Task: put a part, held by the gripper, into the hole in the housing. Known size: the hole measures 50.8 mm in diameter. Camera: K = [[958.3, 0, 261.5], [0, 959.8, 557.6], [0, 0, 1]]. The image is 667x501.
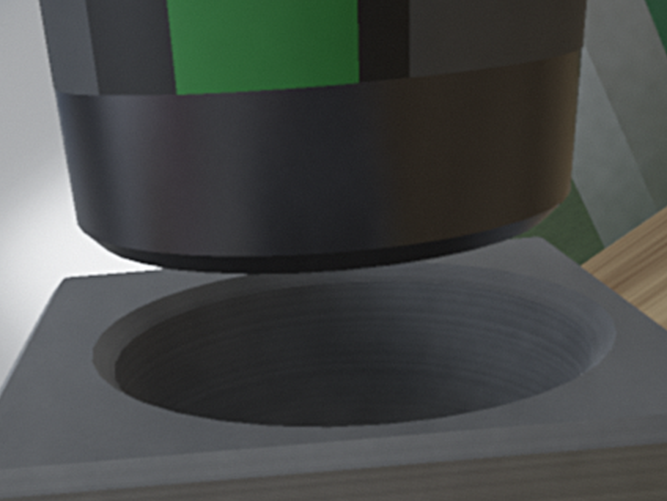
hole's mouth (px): (346, 326)
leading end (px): (319, 216)
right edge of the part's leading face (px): (542, 201)
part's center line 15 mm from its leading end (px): (312, 51)
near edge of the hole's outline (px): (353, 417)
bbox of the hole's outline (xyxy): [111, 265, 594, 417]
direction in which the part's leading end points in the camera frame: [0.07, 0.86, 0.51]
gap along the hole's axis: 11 mm
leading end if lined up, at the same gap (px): (344, 216)
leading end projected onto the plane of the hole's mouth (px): (323, 324)
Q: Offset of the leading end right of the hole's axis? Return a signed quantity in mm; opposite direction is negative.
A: -3
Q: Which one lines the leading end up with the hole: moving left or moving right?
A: right
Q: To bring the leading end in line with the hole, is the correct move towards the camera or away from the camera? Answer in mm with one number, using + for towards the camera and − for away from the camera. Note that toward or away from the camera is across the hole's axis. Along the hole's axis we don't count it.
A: 1
